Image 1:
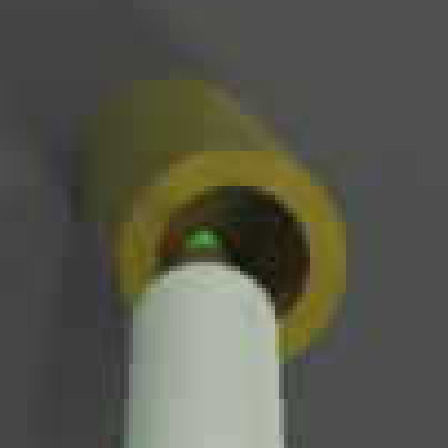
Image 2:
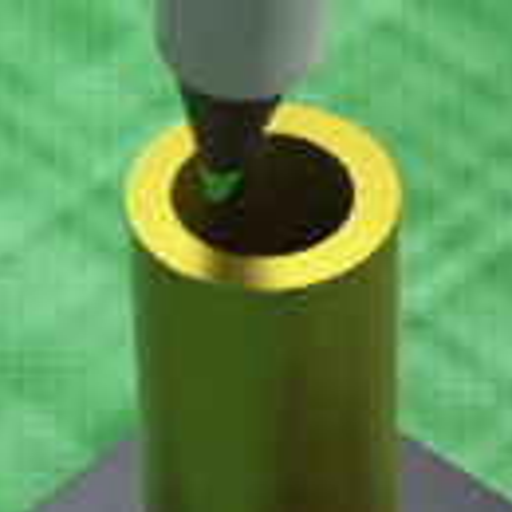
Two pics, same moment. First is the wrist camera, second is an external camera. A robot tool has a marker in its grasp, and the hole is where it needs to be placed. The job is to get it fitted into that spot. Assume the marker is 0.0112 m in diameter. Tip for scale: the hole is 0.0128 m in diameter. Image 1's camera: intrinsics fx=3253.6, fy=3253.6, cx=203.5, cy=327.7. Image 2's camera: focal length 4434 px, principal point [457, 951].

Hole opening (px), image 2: [262, 194]
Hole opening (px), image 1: [233, 261]
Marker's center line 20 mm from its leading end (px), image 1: [204, 336]
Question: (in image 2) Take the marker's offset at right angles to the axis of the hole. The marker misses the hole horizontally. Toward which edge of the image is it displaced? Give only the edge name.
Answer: left
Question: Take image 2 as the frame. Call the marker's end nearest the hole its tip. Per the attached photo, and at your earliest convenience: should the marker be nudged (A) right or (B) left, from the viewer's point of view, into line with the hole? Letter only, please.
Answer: A
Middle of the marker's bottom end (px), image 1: [204, 239]
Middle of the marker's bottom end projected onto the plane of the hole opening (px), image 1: [203, 238]
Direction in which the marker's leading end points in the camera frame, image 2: [-0.12, 0.42, 0.90]
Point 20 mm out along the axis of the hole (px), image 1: [260, 301]
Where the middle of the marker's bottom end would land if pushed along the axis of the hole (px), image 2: [217, 198]
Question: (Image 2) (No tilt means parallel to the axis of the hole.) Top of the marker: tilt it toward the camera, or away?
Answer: Away
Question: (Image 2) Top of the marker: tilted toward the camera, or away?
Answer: Toward
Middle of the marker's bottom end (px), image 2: [217, 194]
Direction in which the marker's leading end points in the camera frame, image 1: [0.00, -0.40, 0.92]
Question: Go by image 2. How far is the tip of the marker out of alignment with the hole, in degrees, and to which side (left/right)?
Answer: 5 degrees, left
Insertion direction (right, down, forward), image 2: [-0.02, 0.62, 0.79]
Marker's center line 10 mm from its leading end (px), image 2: [228, 109]
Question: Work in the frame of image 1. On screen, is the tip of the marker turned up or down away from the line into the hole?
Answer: up
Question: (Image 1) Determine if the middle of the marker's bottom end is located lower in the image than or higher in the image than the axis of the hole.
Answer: Higher
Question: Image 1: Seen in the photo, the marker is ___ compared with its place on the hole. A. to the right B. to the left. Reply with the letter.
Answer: B
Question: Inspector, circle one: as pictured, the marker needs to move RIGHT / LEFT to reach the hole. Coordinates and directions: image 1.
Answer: Right
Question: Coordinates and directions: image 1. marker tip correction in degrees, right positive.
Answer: -5
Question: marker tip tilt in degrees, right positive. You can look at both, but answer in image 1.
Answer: 5
